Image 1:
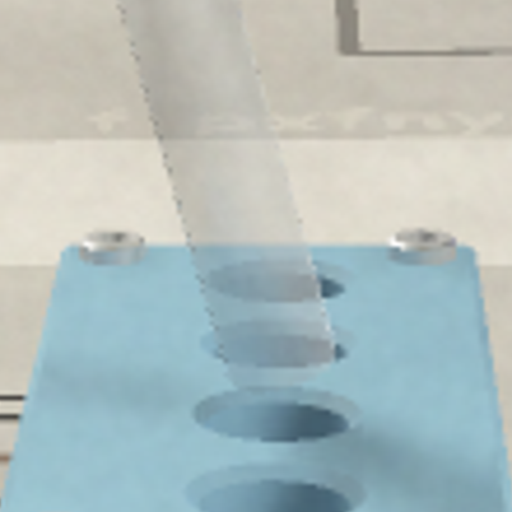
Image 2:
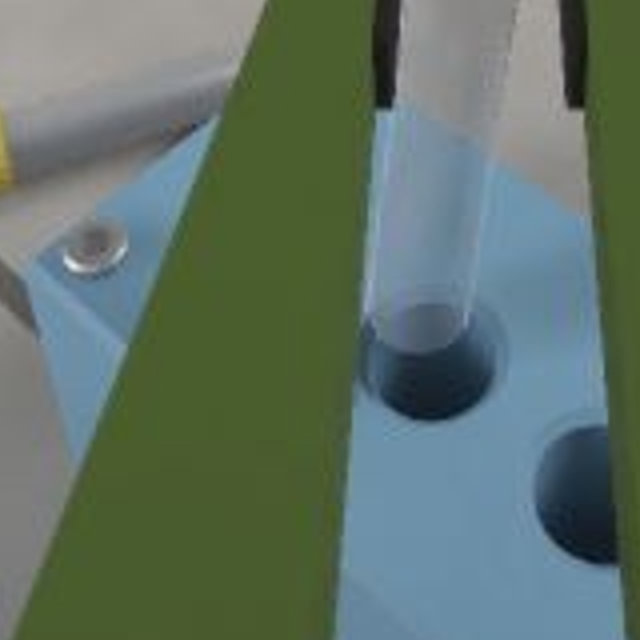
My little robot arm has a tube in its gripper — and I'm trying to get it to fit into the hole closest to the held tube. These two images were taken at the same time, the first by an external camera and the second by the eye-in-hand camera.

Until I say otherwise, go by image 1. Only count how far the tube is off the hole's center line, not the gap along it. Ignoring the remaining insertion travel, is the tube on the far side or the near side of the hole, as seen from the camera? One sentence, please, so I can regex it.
It is on the near side.
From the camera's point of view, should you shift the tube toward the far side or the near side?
The far side
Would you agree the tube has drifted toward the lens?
Yes
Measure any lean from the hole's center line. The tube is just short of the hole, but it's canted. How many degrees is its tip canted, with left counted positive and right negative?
-15°
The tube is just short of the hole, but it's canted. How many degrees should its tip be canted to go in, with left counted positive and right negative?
+15°
